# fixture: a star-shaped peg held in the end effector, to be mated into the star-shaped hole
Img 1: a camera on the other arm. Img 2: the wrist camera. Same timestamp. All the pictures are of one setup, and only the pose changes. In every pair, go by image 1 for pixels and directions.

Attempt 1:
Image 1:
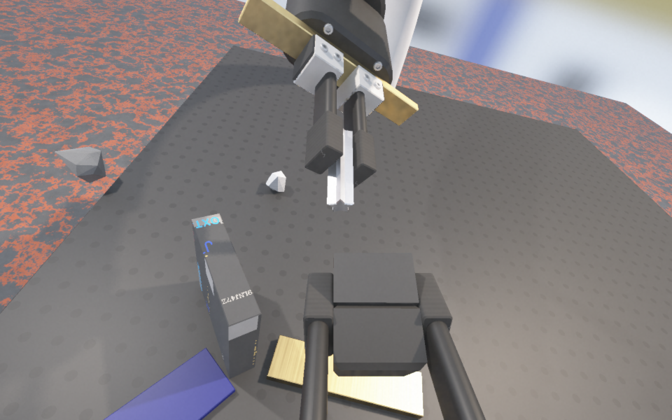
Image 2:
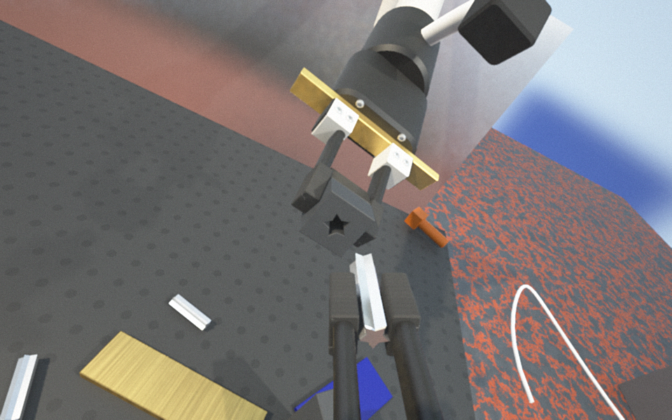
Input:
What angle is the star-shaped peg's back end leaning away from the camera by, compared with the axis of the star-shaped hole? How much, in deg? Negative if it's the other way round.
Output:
-1
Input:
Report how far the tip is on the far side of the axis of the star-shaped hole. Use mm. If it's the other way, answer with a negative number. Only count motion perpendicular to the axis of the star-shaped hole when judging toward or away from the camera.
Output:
-4.4
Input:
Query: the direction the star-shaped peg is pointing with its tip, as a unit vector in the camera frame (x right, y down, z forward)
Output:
[-0.01, 0.86, -0.51]
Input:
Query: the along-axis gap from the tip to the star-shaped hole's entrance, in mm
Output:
24.4

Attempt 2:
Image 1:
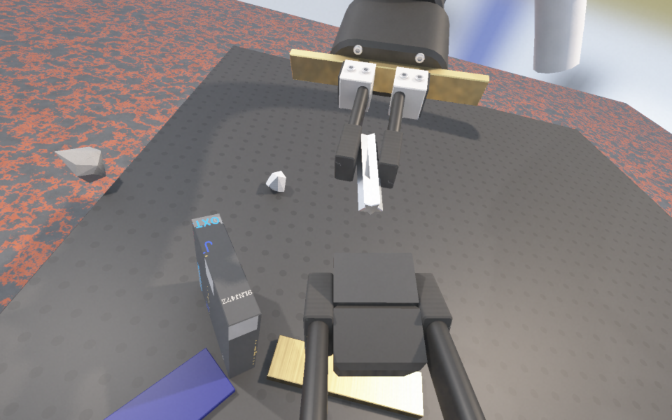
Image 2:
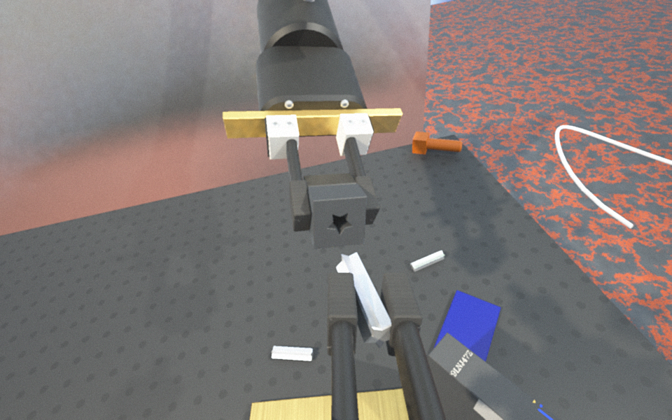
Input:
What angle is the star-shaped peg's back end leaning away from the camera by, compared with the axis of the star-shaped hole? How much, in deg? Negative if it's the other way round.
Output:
-1
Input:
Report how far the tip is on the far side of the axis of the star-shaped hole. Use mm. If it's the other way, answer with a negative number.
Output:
3.3
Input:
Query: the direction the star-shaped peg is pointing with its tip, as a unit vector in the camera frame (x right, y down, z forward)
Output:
[0.00, 0.86, -0.51]
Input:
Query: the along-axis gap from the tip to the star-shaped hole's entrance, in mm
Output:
27.4

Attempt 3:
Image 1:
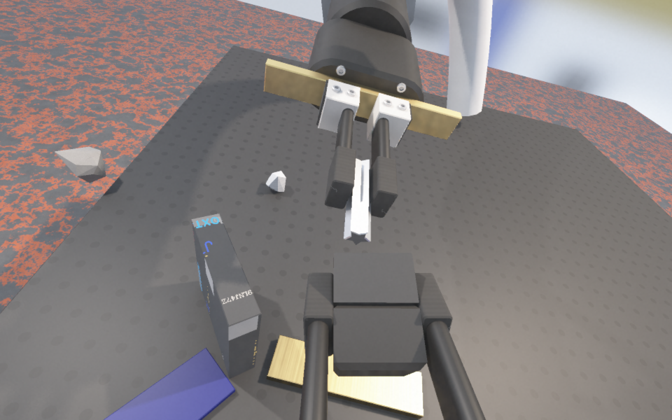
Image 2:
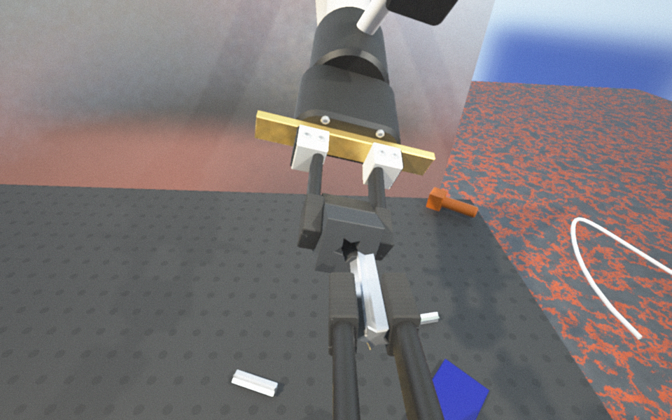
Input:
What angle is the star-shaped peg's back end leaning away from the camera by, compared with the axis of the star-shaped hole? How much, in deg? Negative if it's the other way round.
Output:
6
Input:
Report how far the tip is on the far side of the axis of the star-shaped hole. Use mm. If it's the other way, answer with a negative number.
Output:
-2.3
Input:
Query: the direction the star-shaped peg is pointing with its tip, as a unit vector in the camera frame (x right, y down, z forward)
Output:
[-0.08, 0.79, -0.61]
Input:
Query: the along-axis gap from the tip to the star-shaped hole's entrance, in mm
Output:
11.1

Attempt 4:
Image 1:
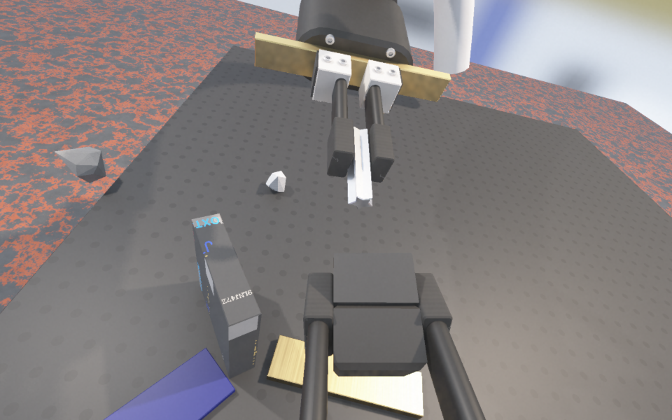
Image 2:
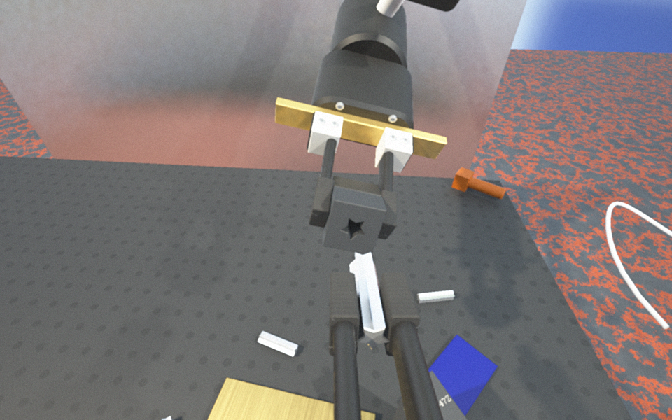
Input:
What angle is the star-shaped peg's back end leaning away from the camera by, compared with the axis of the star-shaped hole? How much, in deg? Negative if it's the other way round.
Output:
0
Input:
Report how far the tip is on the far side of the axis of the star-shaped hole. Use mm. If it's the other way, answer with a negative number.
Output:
-1.3
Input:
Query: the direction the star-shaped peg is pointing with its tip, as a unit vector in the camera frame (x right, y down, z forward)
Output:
[0.00, 0.85, -0.53]
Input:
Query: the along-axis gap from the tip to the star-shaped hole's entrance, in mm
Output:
27.7

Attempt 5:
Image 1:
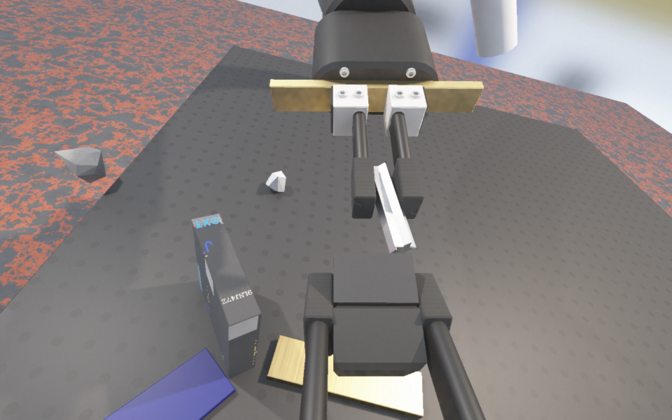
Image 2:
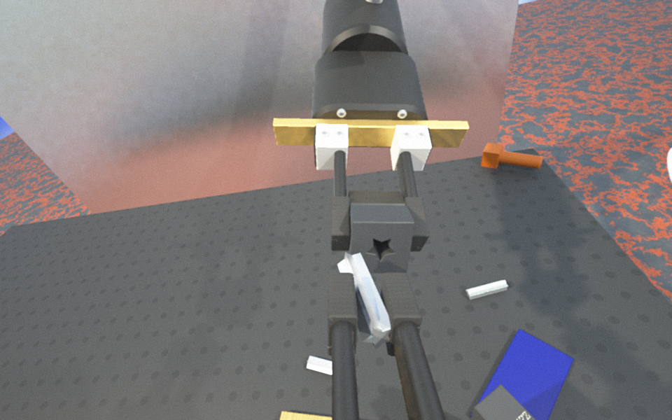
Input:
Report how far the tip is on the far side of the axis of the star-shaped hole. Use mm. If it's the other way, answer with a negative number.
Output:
3.4
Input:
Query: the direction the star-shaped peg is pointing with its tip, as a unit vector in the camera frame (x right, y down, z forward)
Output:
[0.18, 0.83, -0.52]
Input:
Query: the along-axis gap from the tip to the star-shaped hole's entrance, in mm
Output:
7.8
